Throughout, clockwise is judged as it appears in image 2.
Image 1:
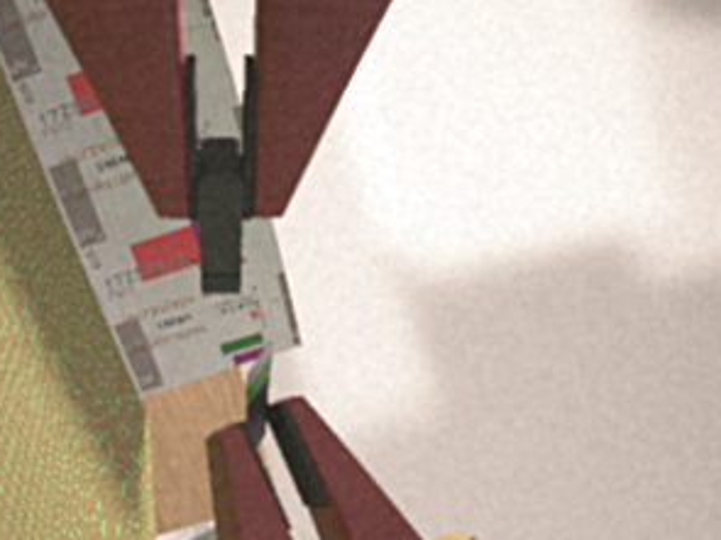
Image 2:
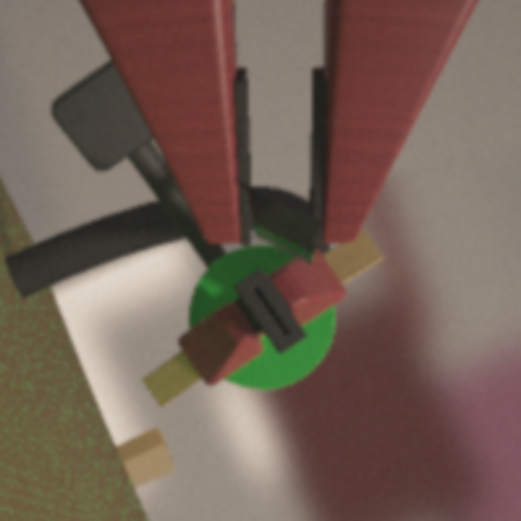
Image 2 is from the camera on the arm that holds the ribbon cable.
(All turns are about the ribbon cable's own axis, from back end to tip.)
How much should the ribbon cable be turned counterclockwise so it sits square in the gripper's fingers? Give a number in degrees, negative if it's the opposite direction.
28.5
